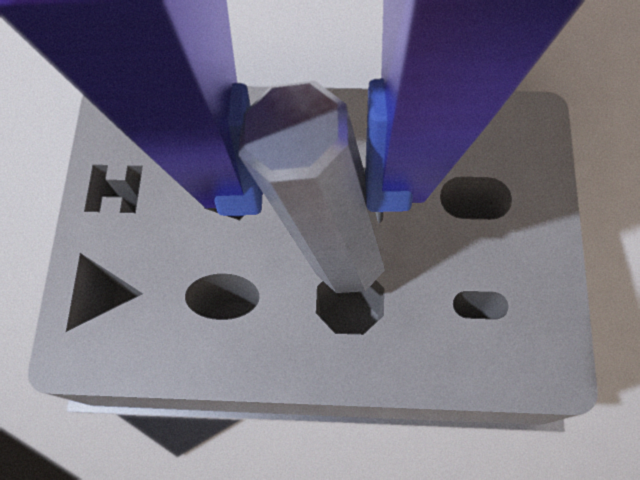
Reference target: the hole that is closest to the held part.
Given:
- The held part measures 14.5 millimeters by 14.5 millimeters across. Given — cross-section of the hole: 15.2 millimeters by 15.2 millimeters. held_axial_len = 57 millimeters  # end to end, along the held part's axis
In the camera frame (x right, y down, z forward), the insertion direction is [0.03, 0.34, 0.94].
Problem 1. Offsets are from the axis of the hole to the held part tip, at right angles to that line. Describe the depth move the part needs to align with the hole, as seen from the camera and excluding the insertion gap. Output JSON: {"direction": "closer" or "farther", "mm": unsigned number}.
{"direction": "closer", "mm": 6.2}
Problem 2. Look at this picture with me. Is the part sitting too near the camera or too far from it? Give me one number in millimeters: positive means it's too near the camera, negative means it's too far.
-6.2 mm
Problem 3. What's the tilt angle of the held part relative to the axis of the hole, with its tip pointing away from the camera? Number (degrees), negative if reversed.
1
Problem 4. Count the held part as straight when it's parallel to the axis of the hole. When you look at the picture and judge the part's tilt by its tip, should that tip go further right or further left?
The tip should go further left.
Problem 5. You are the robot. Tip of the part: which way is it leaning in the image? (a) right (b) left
a
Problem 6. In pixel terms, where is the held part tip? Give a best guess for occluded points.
x=350, y=260
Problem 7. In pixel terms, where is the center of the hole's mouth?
x=350, y=300
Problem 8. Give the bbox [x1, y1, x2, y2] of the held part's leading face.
[321, 232, 379, 289]
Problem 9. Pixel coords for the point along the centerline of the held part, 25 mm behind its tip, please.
x=331, y=216
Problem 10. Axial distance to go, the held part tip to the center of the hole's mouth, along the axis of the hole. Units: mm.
Unclear when looking along the axis: about 6 to 22 mm. A look from the side would settle it.
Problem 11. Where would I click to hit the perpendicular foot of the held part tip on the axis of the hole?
x=350, y=288
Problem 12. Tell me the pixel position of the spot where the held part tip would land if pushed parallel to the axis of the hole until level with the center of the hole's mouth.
x=350, y=274
